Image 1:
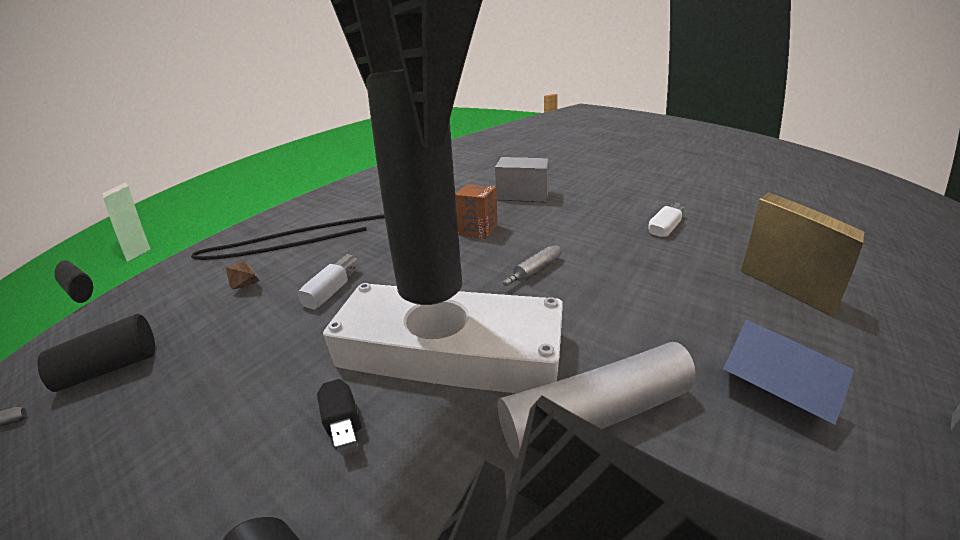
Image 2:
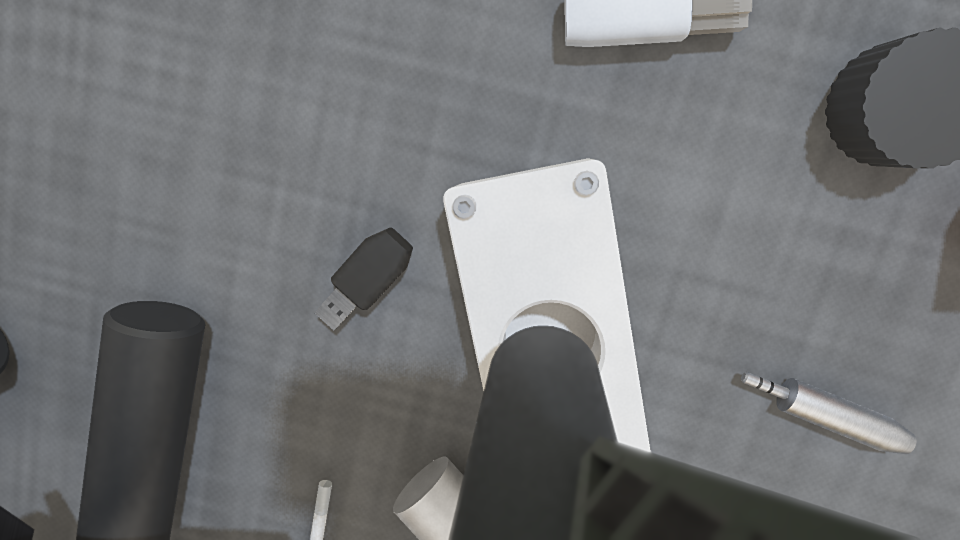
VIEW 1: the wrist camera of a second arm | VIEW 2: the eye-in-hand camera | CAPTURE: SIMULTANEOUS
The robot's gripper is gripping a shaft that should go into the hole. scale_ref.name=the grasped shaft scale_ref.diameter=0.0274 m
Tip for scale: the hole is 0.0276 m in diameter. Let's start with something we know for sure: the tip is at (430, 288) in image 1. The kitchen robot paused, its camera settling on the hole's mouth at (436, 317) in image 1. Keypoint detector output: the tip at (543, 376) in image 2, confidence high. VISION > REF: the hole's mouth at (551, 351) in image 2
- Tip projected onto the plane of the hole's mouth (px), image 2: (543, 352)

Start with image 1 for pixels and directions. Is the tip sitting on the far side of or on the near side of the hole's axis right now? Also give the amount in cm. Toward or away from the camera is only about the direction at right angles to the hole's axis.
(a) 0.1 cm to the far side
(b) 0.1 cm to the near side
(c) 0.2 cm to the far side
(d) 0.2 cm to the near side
d

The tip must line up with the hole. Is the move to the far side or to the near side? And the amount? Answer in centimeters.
0.2 cm to the far side
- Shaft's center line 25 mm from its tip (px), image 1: (423, 234)
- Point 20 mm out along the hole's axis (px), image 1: (431, 279)

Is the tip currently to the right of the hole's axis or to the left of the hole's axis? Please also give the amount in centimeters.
0.1 cm left
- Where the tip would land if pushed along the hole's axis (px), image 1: (434, 320)
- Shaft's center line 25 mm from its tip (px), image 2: (544, 421)
